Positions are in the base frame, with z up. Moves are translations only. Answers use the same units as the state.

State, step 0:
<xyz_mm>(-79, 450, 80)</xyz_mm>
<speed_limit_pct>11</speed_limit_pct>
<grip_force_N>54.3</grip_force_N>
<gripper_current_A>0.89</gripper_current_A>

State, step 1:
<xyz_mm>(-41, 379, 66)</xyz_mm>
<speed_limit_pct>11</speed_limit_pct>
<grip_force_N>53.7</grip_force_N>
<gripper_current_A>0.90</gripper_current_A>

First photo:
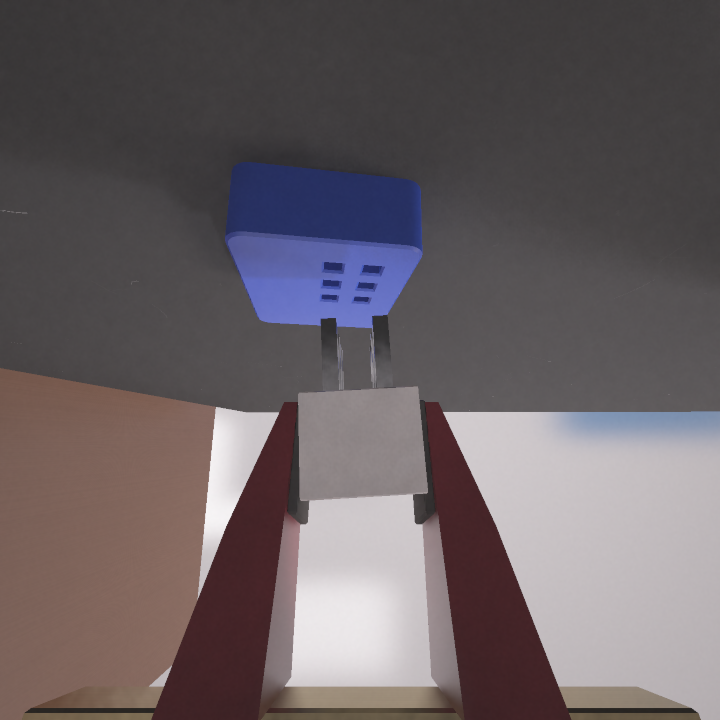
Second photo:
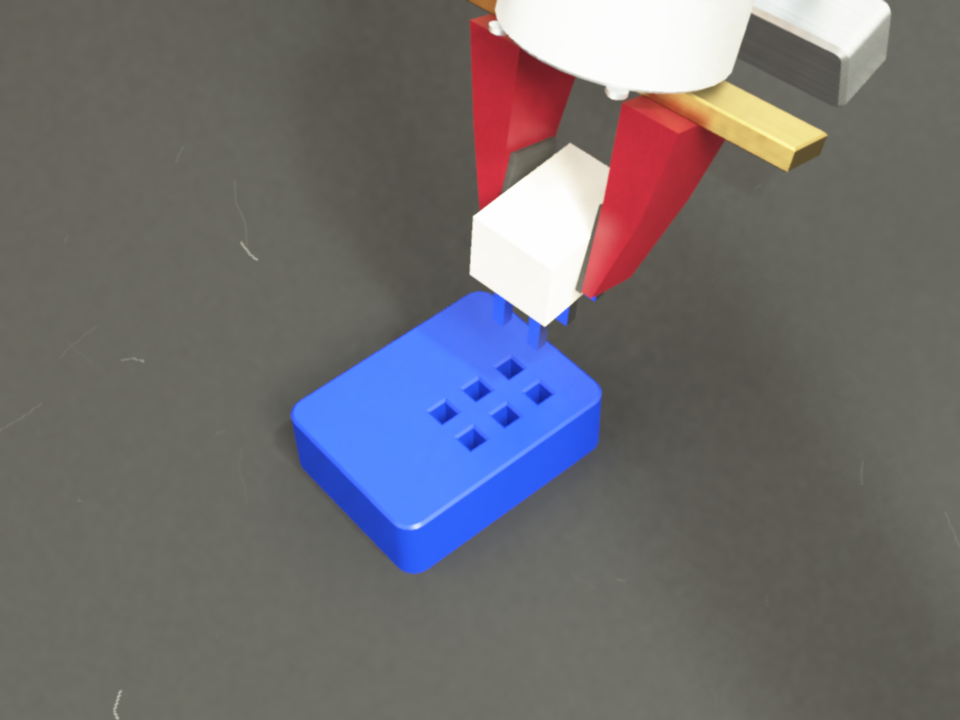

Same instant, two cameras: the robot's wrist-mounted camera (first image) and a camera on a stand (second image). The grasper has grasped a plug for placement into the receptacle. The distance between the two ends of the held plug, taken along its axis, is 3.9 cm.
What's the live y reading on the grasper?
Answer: 379 mm

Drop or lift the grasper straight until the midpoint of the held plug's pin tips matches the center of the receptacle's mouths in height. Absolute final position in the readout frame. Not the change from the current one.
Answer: (-41, 379, 42)

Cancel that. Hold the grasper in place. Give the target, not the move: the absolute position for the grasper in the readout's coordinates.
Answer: (-41, 379, 66)
